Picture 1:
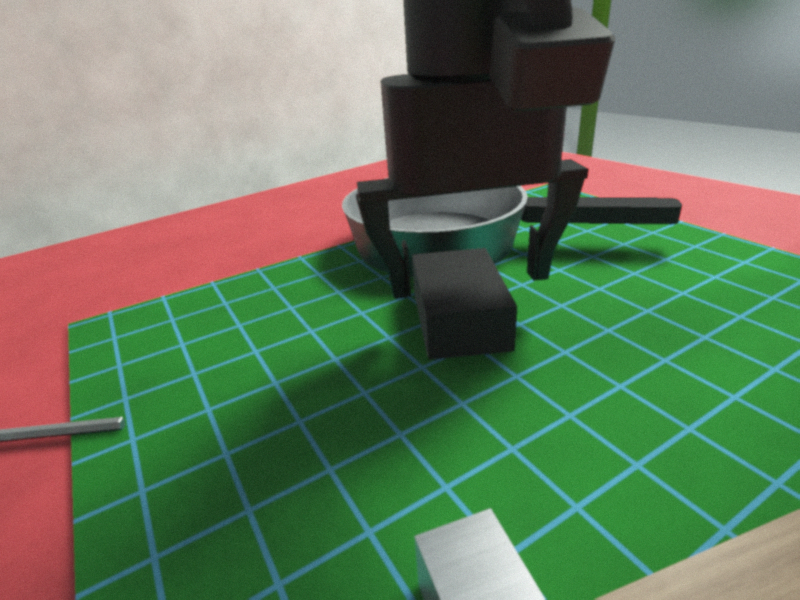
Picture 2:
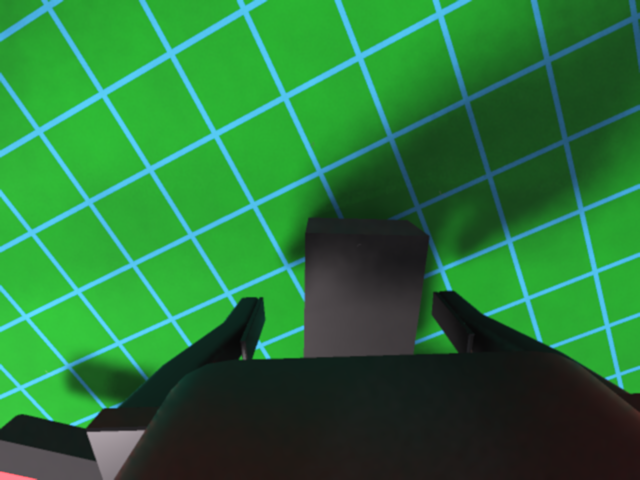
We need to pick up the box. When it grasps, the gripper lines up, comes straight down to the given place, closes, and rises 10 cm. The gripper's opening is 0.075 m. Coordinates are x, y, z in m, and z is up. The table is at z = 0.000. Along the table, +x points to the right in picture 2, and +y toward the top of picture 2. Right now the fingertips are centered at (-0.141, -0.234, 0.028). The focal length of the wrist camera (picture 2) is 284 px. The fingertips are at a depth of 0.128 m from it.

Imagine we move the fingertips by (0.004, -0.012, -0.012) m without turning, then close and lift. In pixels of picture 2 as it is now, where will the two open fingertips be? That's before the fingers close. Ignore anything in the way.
(278, 317) and (427, 312)

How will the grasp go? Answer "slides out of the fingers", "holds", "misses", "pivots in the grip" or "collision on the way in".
holds

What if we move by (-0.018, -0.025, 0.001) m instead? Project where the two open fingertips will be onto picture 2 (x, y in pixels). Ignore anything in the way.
(228, 357) and (387, 353)
